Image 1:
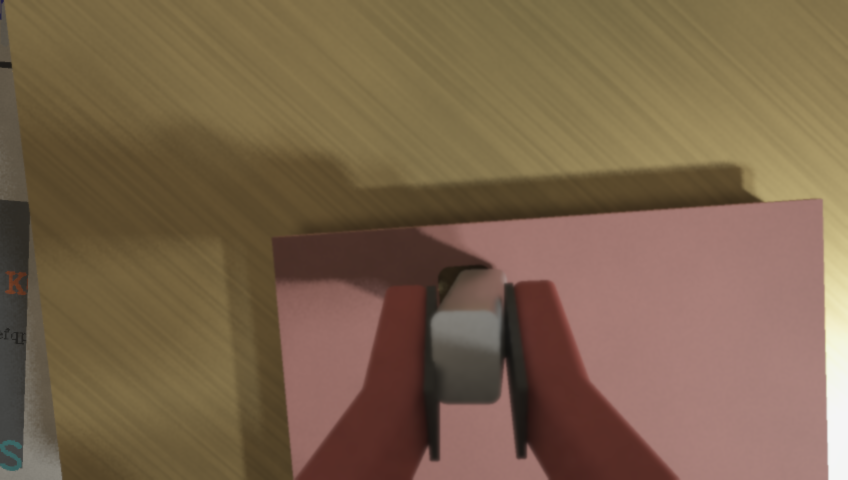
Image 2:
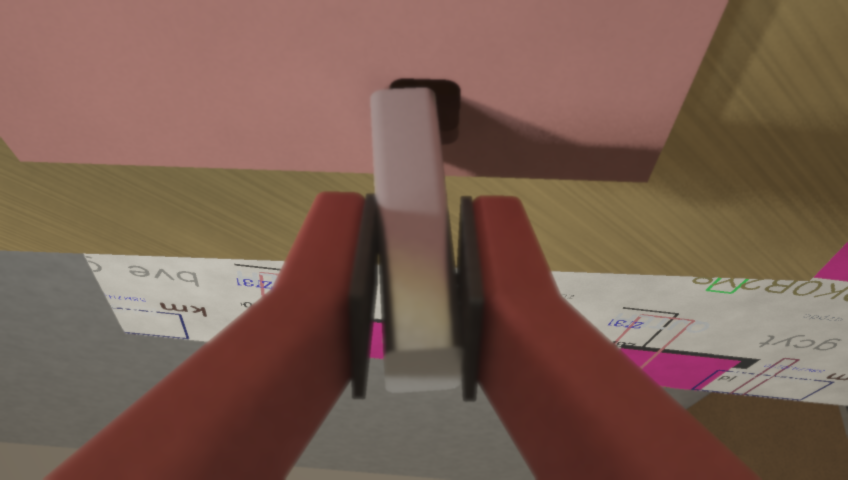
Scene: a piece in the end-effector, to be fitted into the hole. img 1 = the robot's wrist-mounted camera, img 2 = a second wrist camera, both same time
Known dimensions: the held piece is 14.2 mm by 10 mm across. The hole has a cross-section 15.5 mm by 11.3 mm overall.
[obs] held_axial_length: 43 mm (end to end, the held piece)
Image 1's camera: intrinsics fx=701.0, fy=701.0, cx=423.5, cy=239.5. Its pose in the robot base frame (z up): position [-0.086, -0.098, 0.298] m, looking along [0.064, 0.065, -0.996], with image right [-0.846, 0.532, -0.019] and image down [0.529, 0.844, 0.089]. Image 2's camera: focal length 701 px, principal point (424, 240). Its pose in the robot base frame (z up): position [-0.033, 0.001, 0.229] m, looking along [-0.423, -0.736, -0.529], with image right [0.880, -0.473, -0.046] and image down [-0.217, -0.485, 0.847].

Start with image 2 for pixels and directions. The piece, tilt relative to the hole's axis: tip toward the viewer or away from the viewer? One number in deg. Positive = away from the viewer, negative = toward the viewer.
0.8
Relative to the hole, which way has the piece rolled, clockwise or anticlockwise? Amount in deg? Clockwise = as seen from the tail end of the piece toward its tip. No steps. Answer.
1.4° clockwise
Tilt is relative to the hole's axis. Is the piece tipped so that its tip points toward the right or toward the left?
Its tip points toward the left.
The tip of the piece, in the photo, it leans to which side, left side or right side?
left
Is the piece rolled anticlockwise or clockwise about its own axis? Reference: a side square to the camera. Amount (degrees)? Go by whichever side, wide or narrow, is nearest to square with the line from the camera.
2.9° clockwise
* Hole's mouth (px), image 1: (466, 301)
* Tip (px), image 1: (483, 303)
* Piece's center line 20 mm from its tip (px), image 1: (476, 324)
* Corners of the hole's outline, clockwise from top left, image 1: (437, 267), (490, 263), (495, 335), (442, 339)
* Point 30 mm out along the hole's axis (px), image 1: (473, 333)
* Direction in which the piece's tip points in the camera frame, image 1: [0.14, -0.10, 0.98]
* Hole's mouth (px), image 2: (424, 113)
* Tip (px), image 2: (403, 120)
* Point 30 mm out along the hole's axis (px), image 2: (415, 275)
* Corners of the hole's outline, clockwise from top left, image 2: (387, 77), (461, 79), (458, 145), (392, 143)
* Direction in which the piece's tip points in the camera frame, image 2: [-0.08, -0.84, 0.53]
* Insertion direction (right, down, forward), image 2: [0.05, -0.85, 0.53]
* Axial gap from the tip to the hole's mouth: 0.002 m
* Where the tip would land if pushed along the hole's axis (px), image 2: (403, 111)
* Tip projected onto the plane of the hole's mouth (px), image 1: (482, 301)
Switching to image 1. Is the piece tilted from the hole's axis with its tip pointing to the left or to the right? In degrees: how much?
7.1° right
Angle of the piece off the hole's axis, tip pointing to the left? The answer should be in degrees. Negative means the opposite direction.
-7.1
